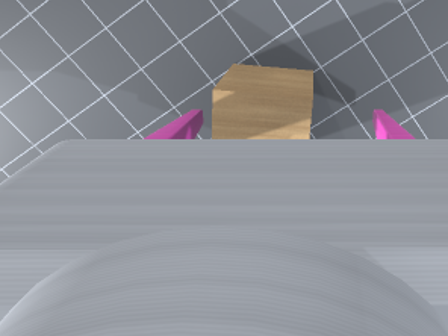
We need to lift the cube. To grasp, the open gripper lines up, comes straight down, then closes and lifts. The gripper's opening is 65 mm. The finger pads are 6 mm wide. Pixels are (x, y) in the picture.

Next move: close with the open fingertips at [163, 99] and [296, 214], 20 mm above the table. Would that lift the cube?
No
